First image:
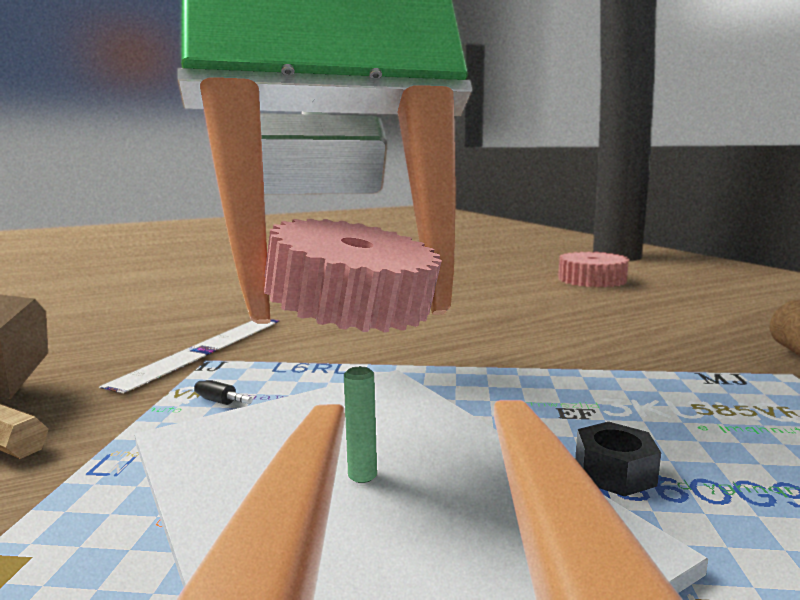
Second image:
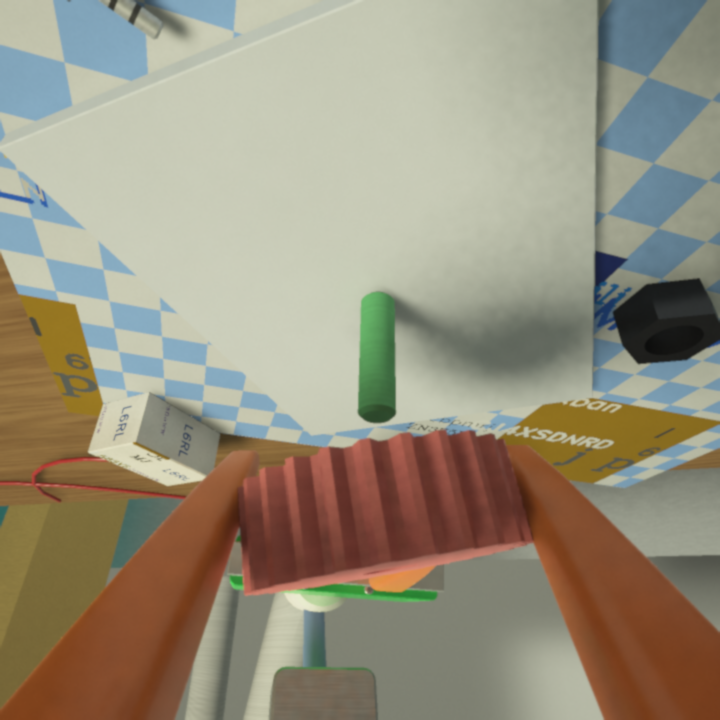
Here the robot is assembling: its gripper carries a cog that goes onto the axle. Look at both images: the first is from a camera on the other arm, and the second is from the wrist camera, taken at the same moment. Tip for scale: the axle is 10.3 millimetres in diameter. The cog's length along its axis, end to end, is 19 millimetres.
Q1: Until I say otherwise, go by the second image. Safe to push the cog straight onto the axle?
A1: Not yet. Tilt the cog's tail end 10.6 degrees left and 7.5 degrees to the near side, pivoting on its leading end. Shift the cog 0.7 mm right and 16.0 mm to the far side. Then slide it straight on.
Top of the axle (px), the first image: (358,370)
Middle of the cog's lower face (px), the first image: (348,296)
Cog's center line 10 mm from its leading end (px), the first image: (352,269)
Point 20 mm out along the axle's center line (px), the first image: (356,312)
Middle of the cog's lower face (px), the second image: (373,474)
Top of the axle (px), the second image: (376,417)
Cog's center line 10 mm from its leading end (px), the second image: (381,521)
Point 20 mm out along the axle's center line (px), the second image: (376,491)
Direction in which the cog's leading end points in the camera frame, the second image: [-0.16, -0.90, 0.41]
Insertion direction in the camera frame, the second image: [0.02, -0.85, 0.53]
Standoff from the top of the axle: 21.4 mm
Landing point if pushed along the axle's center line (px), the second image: (374,387)
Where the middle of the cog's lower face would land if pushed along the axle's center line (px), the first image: (350,354)

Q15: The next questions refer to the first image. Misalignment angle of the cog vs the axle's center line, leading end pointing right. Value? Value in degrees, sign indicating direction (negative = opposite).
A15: -11.5
